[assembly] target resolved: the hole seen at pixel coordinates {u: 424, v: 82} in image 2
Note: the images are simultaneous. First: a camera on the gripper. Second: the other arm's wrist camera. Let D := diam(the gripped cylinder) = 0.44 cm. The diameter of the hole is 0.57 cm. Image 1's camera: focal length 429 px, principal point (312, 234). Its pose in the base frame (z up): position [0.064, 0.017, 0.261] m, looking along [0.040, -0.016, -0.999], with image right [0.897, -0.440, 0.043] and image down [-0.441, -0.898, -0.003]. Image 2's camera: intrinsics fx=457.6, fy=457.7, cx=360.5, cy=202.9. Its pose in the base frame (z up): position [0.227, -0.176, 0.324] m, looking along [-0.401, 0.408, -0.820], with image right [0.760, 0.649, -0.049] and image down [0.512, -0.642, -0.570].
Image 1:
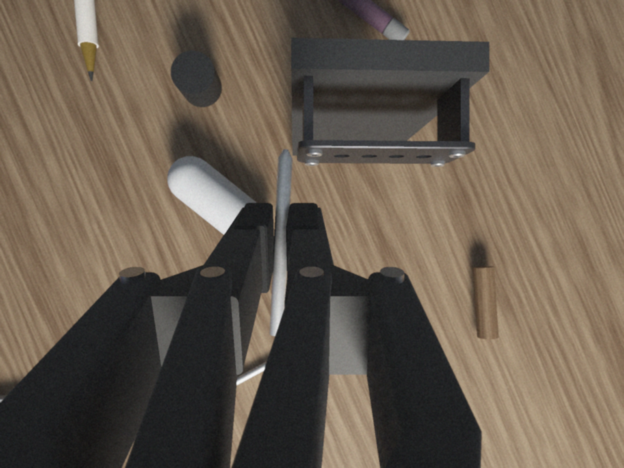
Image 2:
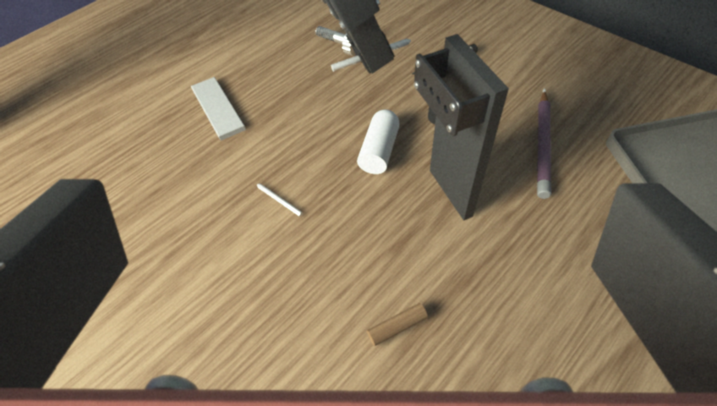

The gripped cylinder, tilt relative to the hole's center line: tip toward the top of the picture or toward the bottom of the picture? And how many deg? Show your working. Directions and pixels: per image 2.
Tip at (410, 40)
50 mm back along its center line: (341, 65)
If it were straight, that would be at (341, 62)
The difference has a component of 2.2 px toward the bottom of the picture
At about 1.59 px/mm, that's 2.2 / 1.59 = 1.4 mm
Its back end leans asin(1.4 / 50) = 2° that way, so its tip points toward the top of the picture
Answer: 2° up

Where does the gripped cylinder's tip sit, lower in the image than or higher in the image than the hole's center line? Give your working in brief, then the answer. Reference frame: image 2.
Tip at (410, 40), hole at (424, 82)
Gap along the axis ≈ 2.3 mm
Pushed straight in, it lands at (413, 39)
Its miss has a component of 44.4 px toward the top of the picture
Scale that way ≈ 1.51 px/mm
Offset = 44.4 / 1.51 = 29.4 mm
Answer: Higher

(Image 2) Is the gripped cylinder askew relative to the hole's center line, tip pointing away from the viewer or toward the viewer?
Toward

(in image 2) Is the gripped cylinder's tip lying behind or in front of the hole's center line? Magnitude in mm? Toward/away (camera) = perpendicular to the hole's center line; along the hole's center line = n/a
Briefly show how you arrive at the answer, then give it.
Image 2: tip at (410, 40), hole at (424, 82)
Image 1: tip at (285, 149), hole at (341, 156)
Let g be the gap along the axis, d the offset away from image 2's camera, and s the offset downward in image 2
s ≈ -29.3 mm
In image 2 it looks 1.3 mm out along the axis: 0.92 g + 0.39 d + 0.02 s = 1.3
In image 1 it looks -16.7 mm across the axis (right is positive): -0.81 d + 0.58 s = -16.7
Solving: g = 2.2 mm, d = -0.4 mm
Answer: 0.4 mm in front
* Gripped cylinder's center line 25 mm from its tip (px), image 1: (281, 232)
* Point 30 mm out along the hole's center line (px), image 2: (385, 95)
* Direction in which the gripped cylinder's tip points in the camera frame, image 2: [0.93, -0.36, 0.09]
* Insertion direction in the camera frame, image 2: [0.92, -0.35, 0.19]
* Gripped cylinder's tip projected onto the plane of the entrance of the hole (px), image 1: (285, 141)
